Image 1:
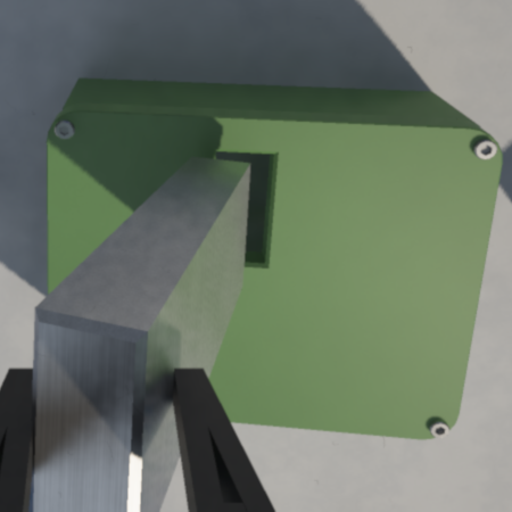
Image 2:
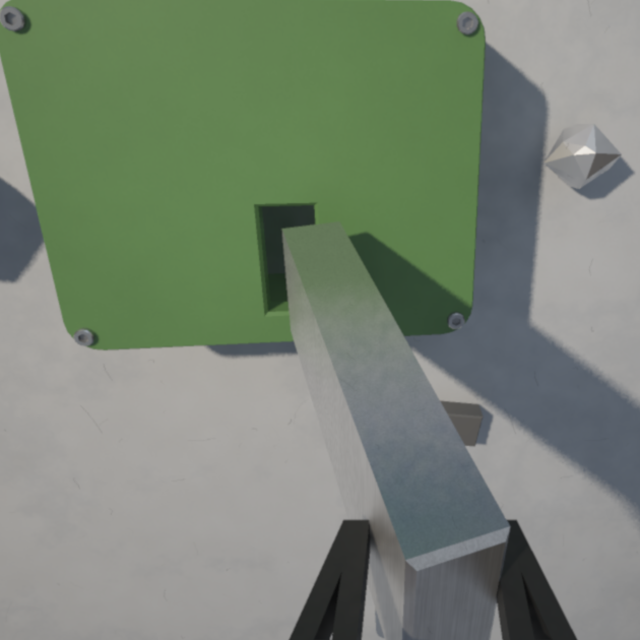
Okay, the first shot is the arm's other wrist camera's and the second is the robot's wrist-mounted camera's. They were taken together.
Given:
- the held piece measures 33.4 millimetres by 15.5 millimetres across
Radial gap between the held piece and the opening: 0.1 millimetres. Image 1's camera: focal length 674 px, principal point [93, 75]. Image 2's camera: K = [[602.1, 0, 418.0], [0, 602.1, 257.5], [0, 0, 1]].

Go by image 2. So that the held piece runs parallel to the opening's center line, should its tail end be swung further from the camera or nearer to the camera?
Nearer
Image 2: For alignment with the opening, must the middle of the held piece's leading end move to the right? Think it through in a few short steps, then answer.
Tip at [313, 275], opening at [290, 261]
Gap along the axis ≈ 8.9 mm
Pushed straight in, it lands at [314, 263]
Its miss has a component of 24.7 px to the right
Scale that way ≈ 3.44 px/mm
Offset = 24.7 / 3.44 = 7.2 mm
Final answer: No
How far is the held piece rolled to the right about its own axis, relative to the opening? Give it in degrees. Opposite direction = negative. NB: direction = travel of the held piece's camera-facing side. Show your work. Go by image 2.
Across its tip, its midline runs from [290, 279] to [336, 272]
Matched to the opening, that would run from [290, 279] to [336, 272]
So it's rolled about 0°
Final answer: 0
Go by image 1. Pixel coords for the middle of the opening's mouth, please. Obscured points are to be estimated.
[241, 209]
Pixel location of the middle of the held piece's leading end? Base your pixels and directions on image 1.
[218, 219]
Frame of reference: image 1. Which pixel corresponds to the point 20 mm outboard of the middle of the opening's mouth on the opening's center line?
[249, 244]
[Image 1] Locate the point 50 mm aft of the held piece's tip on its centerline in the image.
[174, 291]
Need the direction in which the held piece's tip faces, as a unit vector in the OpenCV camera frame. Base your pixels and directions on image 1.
[0.35, -0.09, 0.93]
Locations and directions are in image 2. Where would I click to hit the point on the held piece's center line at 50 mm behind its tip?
[361, 392]
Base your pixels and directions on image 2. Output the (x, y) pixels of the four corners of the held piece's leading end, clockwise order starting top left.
[286, 230], [334, 224], [337, 316], [293, 324]
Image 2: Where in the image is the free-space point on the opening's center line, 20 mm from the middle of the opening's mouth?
[283, 290]
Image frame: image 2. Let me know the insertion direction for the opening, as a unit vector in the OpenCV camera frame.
[-0.11, -0.37, 0.92]
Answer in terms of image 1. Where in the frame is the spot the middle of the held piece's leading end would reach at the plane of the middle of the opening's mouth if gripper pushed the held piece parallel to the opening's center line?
[215, 205]
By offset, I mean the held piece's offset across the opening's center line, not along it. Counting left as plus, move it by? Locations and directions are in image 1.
-6.7 mm
